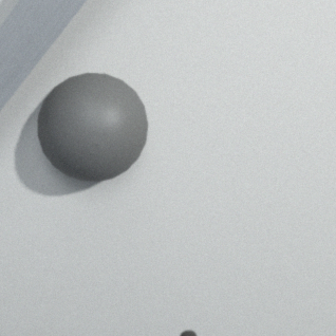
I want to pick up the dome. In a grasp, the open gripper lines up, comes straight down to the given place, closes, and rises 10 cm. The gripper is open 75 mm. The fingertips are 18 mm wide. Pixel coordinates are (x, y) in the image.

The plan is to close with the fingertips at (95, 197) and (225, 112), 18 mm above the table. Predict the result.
A finger catches its edge, and pushes it aside.
